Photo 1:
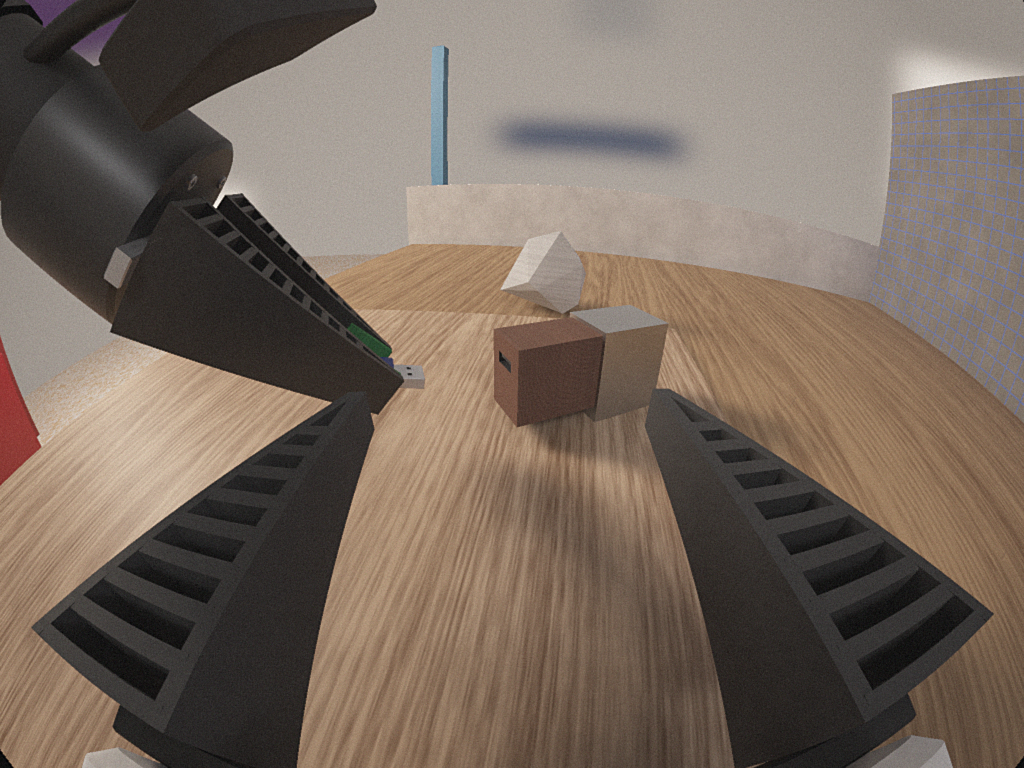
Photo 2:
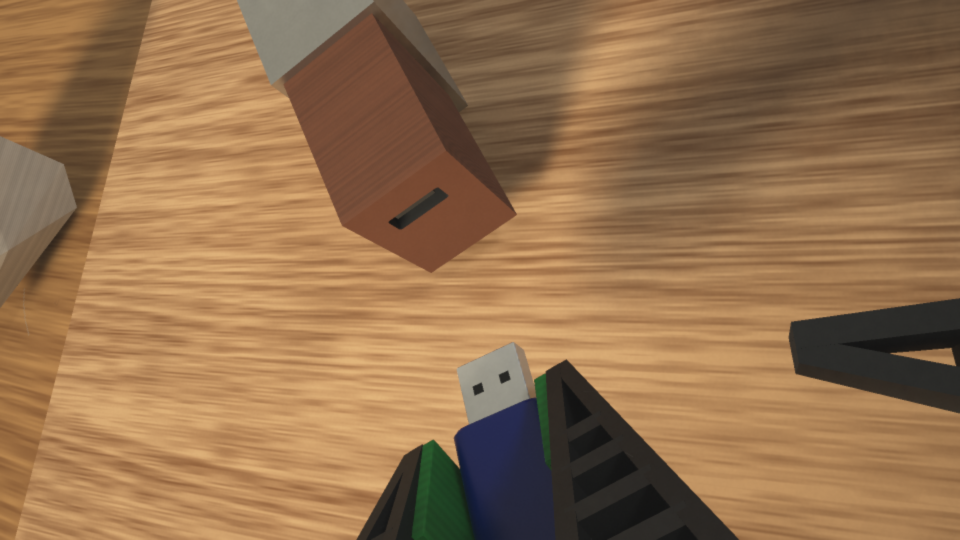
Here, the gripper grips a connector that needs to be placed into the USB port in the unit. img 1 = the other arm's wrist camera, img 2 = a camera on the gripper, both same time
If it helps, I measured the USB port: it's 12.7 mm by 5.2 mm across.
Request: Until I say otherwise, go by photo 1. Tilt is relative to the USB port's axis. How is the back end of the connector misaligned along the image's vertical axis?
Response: Tilted up

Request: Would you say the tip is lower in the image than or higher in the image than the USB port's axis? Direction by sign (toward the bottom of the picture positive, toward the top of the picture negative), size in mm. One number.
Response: -0.2
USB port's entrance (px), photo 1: [504, 361]
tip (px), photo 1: [423, 377]
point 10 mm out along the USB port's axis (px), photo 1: [482, 365]
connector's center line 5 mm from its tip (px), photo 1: [410, 376]
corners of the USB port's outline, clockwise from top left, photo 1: [498, 350], [511, 362], [510, 373], [498, 361]
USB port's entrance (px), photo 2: [418, 209]
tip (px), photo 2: [489, 358]
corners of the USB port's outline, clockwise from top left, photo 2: [387, 222], [437, 186], [449, 196], [400, 230]
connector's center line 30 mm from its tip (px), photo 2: [534, 528]
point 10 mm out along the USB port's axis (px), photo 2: [437, 247]
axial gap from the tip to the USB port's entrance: 35.1 mm
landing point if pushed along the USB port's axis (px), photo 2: [417, 209]
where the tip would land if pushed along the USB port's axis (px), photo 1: [504, 361]

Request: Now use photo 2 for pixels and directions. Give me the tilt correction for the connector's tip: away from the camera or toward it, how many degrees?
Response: Toward the camera, 9°

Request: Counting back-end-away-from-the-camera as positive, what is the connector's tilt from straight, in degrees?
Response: -9 degrees
